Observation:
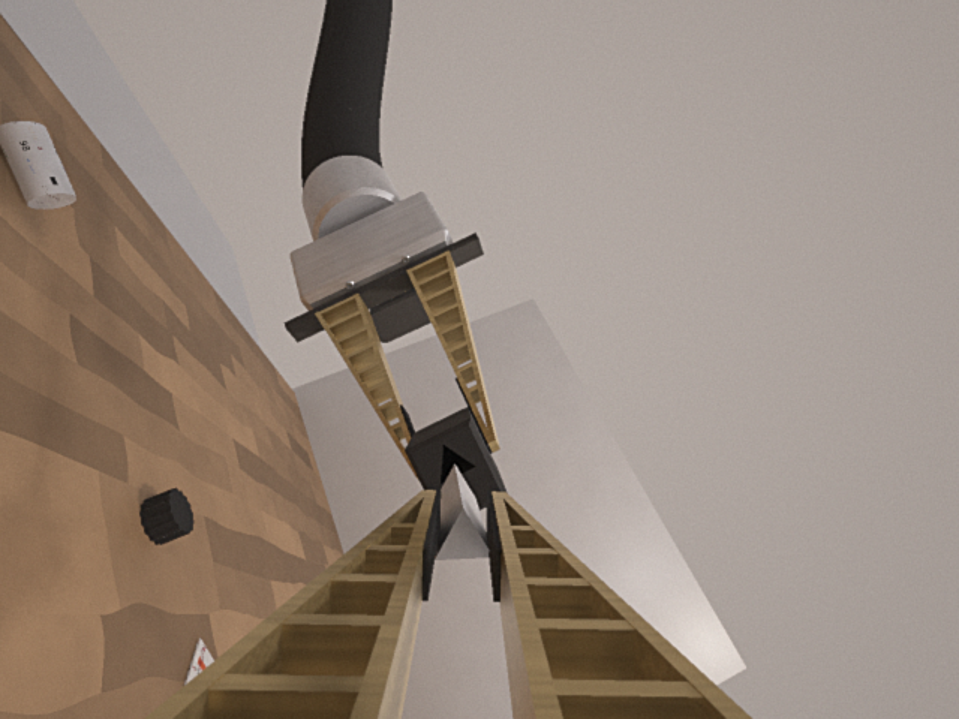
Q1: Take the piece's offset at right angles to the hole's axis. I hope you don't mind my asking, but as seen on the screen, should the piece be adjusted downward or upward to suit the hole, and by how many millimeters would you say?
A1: Upward, 1.5 mm
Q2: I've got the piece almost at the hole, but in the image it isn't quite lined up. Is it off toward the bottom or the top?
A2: bottom
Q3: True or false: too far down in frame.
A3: True
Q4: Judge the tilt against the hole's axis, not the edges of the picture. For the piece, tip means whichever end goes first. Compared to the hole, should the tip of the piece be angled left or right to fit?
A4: Right.
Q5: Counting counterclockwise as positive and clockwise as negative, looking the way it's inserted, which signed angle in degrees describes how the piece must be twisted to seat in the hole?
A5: 25°
